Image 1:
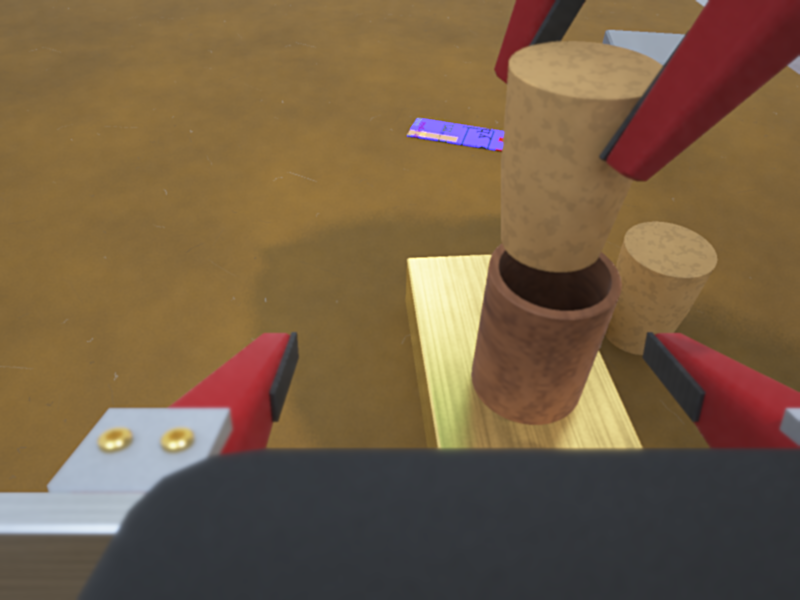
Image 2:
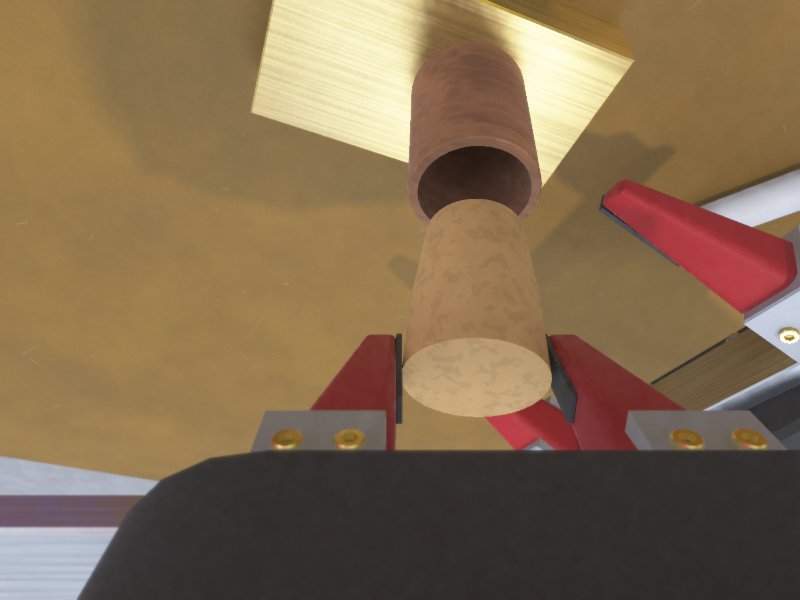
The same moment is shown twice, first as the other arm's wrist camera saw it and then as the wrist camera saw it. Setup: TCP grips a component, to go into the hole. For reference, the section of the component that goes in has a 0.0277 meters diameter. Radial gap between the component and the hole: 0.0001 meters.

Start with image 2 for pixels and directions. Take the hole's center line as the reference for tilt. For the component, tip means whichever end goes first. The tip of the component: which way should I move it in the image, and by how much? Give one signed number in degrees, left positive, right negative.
2°

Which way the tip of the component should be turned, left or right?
It should be turned to the left.

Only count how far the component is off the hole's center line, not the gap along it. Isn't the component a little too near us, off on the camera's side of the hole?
No

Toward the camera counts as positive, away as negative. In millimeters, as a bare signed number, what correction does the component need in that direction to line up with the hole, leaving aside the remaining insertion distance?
4

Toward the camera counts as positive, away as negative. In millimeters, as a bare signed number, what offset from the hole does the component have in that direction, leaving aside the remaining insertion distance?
-4
